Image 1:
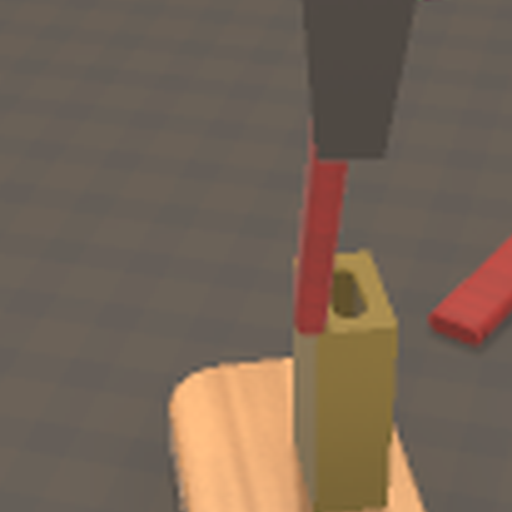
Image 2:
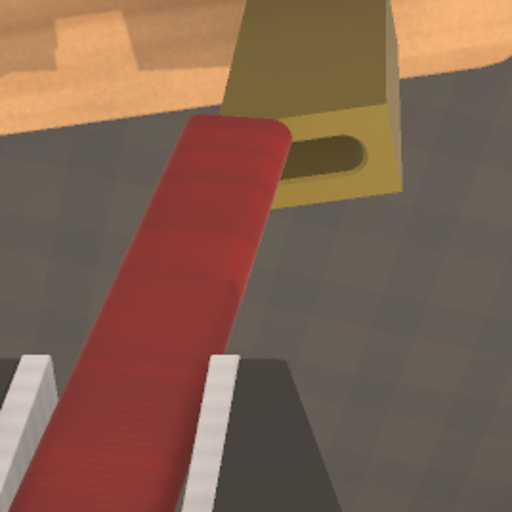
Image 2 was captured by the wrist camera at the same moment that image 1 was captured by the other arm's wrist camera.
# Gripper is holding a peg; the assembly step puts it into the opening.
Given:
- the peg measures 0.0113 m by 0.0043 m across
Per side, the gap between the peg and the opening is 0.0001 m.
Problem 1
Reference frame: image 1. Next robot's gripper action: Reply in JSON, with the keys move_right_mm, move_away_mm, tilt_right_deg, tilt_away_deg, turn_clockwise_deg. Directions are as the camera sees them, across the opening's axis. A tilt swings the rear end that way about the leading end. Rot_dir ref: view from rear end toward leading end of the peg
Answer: {"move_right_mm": 4.7, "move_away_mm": 7.4, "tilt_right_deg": -5, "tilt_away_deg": 7, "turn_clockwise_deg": -9}
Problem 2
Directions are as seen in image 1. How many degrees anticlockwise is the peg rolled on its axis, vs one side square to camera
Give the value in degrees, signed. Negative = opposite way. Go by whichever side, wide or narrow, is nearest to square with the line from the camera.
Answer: +6.1
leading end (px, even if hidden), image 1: (309, 309)
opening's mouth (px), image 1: (343, 291)
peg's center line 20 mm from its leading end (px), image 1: (323, 193)
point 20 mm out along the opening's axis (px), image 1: (347, 166)
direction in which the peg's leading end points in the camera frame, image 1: [-0.05, 0.68, 0.73]
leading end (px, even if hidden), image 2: (239, 130)
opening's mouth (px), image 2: (310, 160)
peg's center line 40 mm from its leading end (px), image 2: (114, 454)
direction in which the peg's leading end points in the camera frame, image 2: [0.12, -0.50, 0.86]
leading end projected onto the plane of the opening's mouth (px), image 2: (241, 119)
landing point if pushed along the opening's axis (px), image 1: (309, 322)
